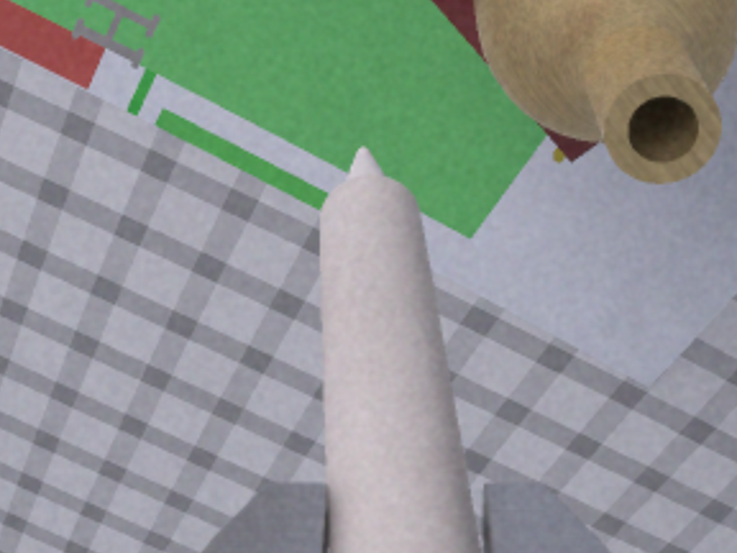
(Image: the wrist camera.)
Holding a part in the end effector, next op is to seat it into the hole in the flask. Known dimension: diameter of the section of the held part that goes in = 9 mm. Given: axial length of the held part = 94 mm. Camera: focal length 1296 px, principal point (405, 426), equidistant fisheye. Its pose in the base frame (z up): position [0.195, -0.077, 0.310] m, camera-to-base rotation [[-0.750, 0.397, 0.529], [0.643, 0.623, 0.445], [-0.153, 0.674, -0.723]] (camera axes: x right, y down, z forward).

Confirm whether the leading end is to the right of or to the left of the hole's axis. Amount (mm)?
left, 41.8 mm
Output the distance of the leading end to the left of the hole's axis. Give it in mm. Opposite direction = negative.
41.8
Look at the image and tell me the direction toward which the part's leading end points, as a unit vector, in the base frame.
[0.26, -0.04, -0.97]
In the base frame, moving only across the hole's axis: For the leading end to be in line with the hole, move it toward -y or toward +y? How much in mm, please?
+y, 24.6 mm
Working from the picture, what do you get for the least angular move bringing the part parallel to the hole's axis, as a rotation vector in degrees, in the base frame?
[2, 3, 0]
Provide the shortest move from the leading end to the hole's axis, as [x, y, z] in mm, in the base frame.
[-33.6, 24.6, -6.8]
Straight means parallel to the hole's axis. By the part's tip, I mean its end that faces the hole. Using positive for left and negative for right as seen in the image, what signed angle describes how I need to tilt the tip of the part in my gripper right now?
-4°
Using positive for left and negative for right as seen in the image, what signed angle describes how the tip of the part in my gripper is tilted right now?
4°
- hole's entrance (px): (663, 129)
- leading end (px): (363, 153)
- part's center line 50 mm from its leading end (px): (382, 338)
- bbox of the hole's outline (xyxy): [627, 96, 698, 162]
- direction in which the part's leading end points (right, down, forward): [-0.07, -0.57, 0.82]
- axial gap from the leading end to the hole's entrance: 2.1 mm
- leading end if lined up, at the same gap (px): (666, 135)
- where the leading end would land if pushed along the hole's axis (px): (363, 147)
